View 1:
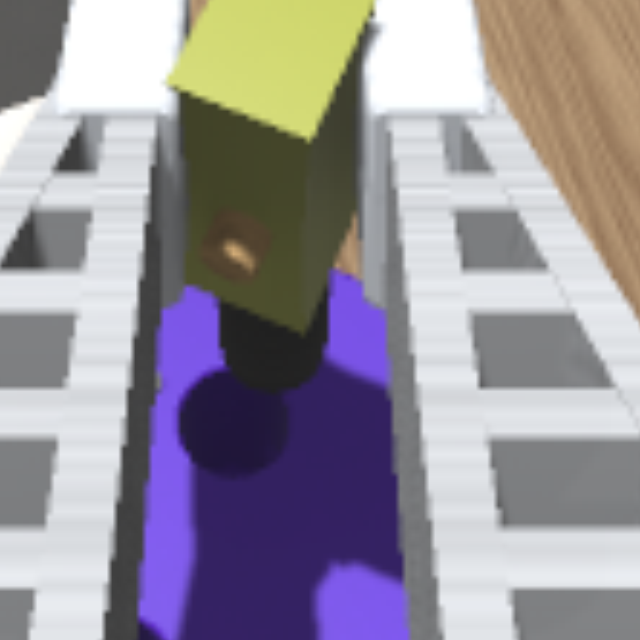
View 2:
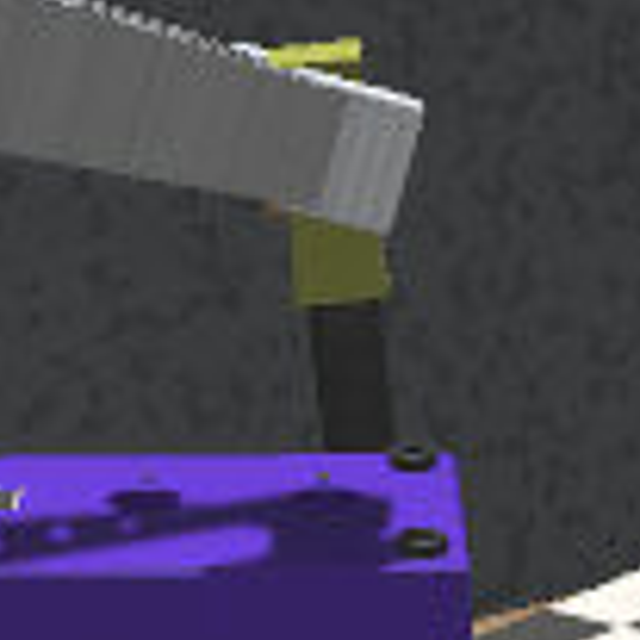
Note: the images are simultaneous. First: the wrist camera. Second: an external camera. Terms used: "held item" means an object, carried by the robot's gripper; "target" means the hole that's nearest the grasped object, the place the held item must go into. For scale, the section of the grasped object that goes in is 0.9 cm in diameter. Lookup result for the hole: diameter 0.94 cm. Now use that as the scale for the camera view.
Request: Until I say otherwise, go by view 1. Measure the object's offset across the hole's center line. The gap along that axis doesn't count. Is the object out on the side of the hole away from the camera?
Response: Yes
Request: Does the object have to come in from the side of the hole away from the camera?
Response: Yes
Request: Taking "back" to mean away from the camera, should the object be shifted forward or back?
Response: forward
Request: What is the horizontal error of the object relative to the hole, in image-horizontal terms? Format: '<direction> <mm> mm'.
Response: right 3.1 mm
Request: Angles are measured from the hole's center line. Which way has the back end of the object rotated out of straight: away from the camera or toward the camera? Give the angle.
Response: Toward the camera, 5.7°
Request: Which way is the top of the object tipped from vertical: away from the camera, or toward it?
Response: toward
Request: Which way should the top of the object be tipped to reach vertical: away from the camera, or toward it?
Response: away
